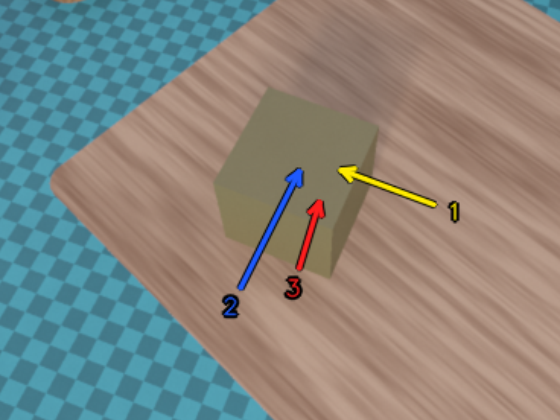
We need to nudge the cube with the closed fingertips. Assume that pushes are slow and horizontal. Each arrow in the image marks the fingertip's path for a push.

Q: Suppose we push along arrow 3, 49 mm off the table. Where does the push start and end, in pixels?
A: From [299, 268] to [319, 202]

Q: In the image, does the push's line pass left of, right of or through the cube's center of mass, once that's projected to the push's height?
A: Right of it

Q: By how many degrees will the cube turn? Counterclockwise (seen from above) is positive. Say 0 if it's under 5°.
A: 30
